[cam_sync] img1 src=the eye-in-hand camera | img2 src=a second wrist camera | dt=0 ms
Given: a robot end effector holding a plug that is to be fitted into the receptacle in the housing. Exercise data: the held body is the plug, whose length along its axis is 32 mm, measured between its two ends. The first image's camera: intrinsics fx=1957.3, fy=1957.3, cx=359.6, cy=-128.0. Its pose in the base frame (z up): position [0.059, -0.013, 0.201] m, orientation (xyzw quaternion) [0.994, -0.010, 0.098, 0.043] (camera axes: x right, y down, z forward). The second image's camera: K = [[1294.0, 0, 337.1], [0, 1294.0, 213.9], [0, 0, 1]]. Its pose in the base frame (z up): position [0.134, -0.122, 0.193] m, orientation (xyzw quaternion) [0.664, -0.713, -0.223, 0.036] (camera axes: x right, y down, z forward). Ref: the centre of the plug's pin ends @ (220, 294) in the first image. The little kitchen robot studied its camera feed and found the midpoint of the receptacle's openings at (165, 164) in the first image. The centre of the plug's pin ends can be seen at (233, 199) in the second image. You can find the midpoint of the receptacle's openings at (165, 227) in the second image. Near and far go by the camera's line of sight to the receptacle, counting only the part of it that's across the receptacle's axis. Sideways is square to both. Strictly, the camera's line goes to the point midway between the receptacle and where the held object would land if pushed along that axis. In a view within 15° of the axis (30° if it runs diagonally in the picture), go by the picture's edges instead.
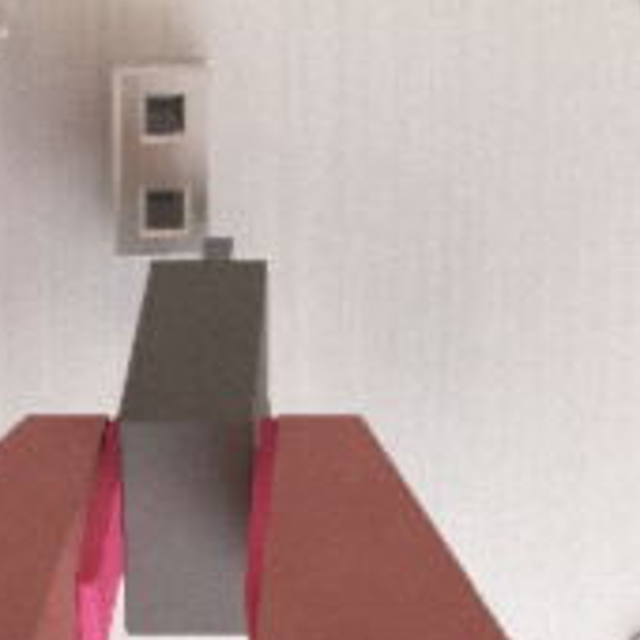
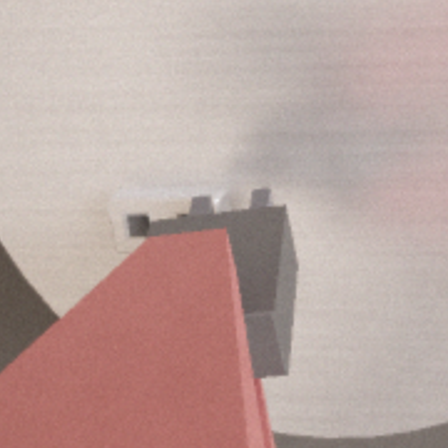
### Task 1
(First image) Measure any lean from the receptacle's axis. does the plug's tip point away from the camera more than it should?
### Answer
no
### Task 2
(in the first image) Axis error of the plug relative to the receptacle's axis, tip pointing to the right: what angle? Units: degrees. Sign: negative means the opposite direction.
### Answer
15
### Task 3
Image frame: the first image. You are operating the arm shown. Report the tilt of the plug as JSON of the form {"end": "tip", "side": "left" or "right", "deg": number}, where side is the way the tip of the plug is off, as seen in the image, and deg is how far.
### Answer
{"end": "tip", "side": "right", "deg": 15}
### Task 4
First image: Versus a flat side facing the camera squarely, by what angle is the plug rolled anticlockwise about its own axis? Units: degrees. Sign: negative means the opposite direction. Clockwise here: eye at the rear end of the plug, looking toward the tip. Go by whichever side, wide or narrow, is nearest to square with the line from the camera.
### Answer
8
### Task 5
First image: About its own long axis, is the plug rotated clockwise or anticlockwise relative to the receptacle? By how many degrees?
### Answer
anticlockwise, 2 deg
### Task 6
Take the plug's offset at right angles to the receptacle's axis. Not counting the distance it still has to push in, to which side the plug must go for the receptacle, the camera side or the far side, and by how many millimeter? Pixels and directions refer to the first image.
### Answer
To the camera side, 11.7 mm.
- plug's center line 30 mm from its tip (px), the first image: (190, 508)
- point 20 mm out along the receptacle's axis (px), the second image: (105, 288)
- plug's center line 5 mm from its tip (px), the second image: (229, 220)
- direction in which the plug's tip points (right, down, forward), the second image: [0.02, -0.53, 0.85]
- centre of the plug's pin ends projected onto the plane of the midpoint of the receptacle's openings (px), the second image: (236, 196)
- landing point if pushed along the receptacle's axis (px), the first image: (218, 289)
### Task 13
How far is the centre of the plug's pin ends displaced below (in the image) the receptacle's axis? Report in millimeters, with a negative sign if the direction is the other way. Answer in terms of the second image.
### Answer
-5.5
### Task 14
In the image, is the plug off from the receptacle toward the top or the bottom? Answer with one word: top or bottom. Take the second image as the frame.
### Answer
top
